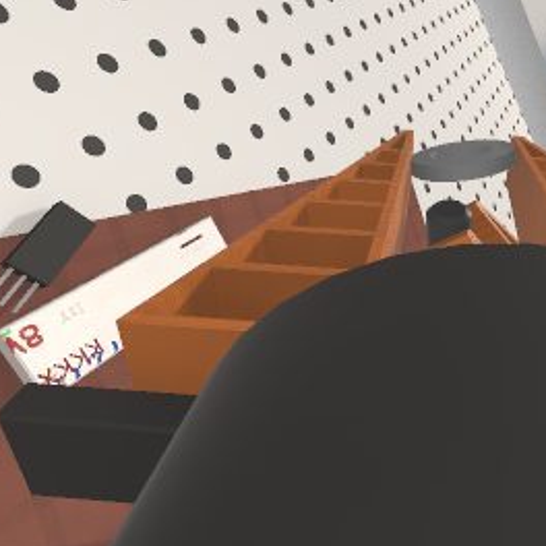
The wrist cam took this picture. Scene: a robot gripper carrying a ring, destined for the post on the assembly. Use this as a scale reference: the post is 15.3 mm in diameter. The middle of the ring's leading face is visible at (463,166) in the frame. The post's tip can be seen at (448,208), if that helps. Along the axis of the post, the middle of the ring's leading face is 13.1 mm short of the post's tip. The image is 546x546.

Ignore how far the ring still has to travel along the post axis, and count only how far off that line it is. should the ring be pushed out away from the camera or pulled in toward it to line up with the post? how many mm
pulled in toward the camera, 4.1 mm

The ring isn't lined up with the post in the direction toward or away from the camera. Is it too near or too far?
Too far

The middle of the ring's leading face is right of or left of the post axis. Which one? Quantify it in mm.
4.9 mm right

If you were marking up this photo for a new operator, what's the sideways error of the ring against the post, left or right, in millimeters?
Right, 4.9 mm

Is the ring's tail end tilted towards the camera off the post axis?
No

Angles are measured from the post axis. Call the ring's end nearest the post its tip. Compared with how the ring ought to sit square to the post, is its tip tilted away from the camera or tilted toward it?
Toward it

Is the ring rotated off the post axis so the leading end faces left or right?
Right

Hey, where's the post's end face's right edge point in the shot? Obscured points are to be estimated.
(465,207)

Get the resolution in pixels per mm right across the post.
3.0

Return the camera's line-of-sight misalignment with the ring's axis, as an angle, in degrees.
75.6

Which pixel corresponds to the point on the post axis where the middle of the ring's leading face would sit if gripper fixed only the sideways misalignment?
(447,172)

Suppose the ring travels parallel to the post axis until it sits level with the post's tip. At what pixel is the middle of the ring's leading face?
(463,201)

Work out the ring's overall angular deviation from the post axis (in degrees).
13.4
